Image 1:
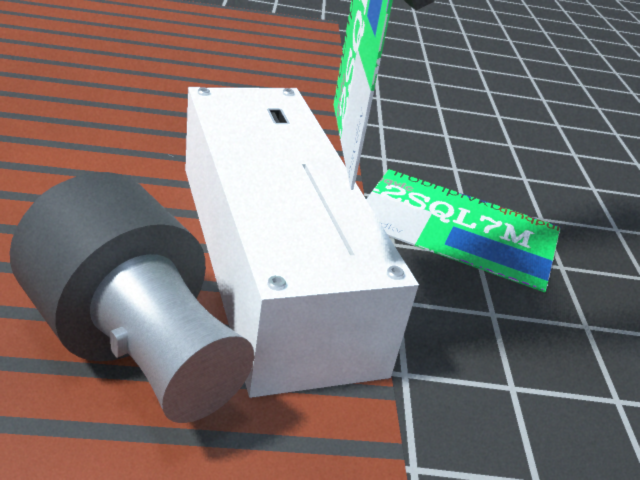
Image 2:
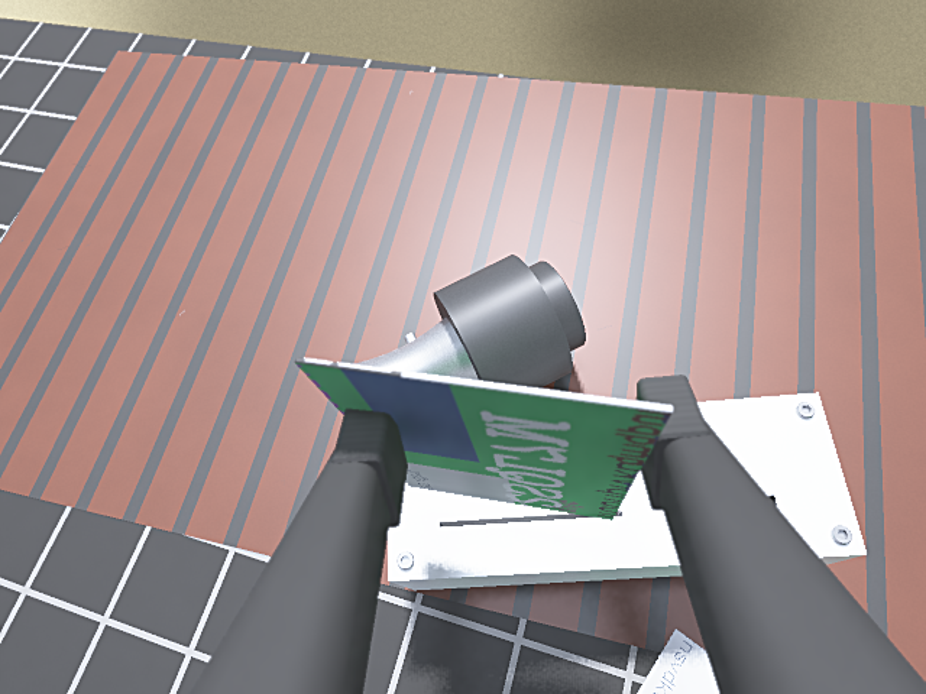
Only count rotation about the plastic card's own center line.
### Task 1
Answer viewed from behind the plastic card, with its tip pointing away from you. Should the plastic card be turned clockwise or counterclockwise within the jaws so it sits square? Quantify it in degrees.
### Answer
counterclockwise, 13°
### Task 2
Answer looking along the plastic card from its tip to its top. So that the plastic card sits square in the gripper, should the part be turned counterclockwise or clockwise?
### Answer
clockwise
